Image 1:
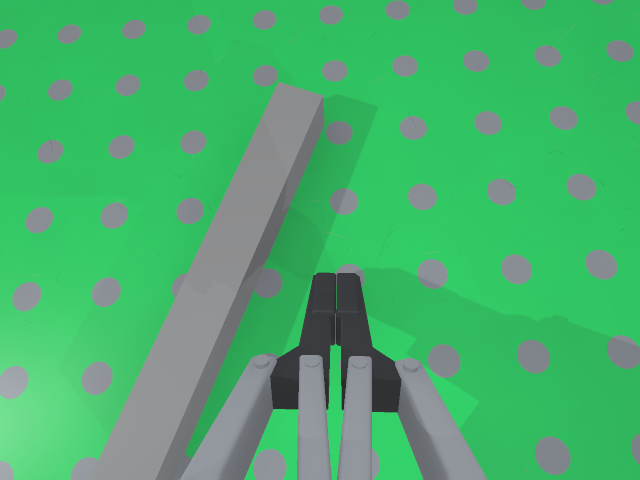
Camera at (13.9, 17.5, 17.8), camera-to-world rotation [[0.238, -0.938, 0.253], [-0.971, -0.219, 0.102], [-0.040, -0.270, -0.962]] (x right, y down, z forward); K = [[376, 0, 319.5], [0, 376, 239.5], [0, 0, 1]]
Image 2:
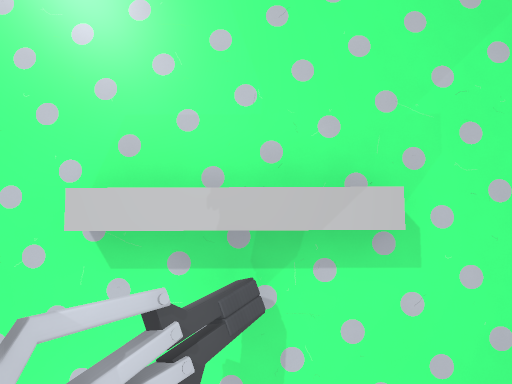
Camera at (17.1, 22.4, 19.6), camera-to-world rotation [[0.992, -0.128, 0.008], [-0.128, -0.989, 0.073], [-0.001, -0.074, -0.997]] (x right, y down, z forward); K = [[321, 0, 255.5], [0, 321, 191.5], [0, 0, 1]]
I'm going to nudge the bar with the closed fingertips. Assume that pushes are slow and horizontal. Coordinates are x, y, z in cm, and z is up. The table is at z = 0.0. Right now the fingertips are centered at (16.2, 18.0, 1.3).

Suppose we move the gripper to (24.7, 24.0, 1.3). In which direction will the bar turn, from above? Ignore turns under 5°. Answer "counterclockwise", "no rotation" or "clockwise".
counterclockwise

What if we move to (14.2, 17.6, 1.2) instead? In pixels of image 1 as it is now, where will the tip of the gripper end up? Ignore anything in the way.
(335, 335)
